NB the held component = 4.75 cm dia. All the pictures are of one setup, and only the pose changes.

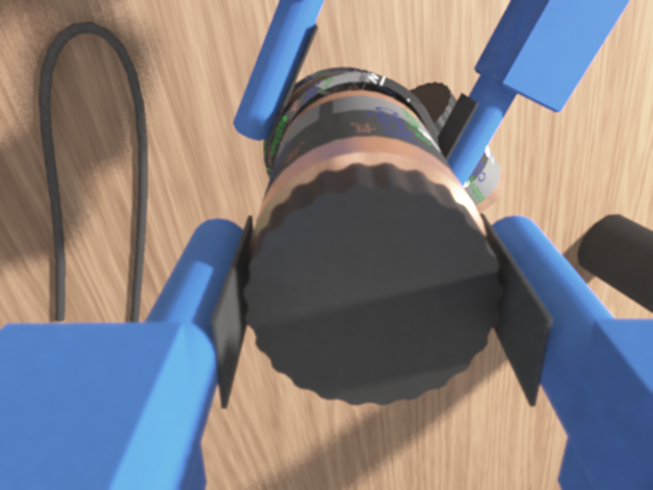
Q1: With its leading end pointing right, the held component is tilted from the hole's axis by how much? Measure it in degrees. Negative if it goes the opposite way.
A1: 8.9
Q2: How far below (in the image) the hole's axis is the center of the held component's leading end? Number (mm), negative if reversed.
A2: 0.1

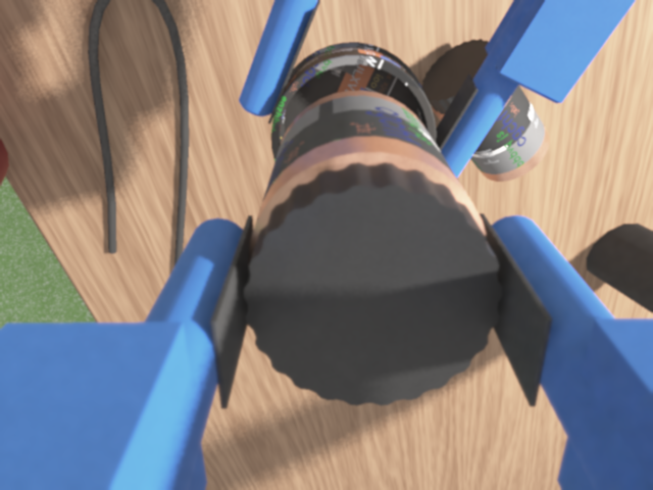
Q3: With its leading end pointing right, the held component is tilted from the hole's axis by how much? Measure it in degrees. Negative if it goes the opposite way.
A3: 0.0
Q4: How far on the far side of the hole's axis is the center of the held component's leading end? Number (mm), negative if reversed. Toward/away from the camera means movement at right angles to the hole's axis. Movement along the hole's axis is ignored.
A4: 2.4

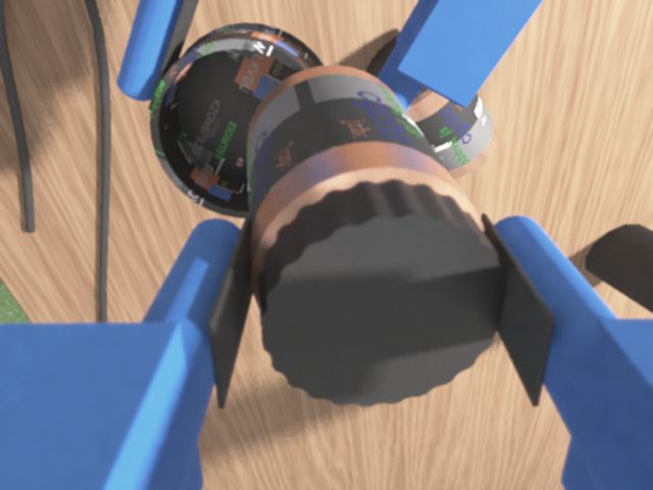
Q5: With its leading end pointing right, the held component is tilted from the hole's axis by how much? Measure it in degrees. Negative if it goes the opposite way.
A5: -9.8

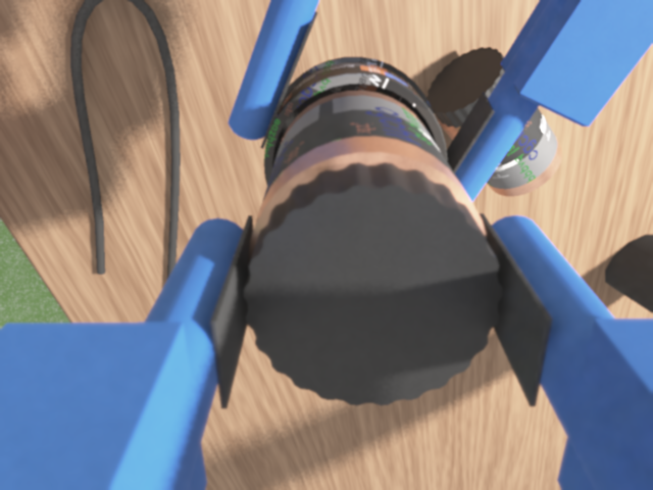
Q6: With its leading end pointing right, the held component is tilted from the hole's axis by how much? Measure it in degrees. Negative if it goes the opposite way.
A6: 0.0
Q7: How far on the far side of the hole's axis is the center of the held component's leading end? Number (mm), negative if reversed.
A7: 0.0

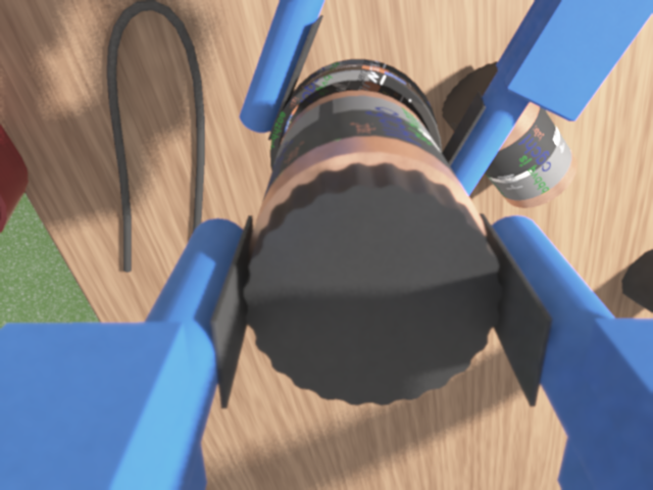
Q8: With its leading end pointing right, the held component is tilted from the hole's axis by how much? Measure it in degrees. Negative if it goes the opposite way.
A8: -3.9
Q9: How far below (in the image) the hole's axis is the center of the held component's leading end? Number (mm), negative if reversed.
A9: -0.4

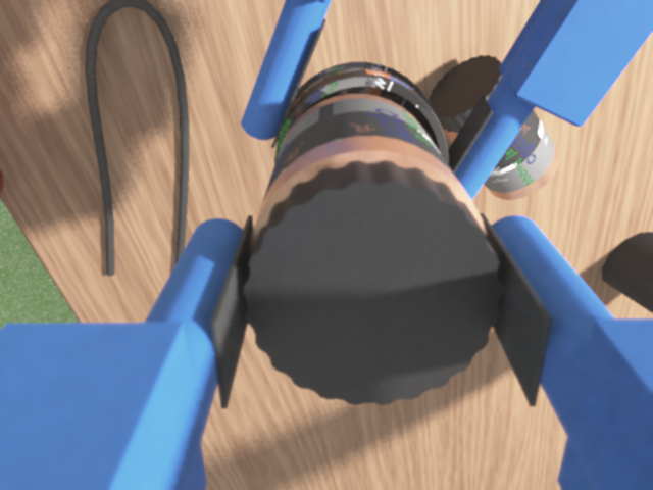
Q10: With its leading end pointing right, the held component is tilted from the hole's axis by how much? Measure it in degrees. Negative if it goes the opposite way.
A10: 0.0
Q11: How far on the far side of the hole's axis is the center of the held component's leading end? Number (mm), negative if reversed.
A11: -1.5

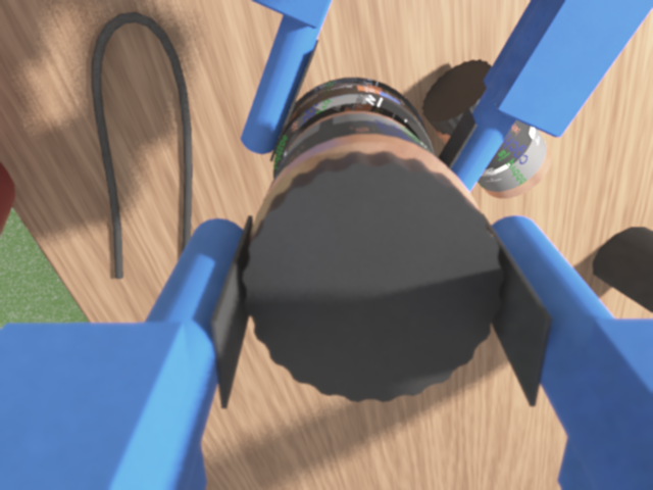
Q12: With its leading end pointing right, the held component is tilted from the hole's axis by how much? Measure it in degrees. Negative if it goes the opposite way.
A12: -0.8
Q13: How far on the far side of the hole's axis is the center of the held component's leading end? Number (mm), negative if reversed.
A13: -2.6
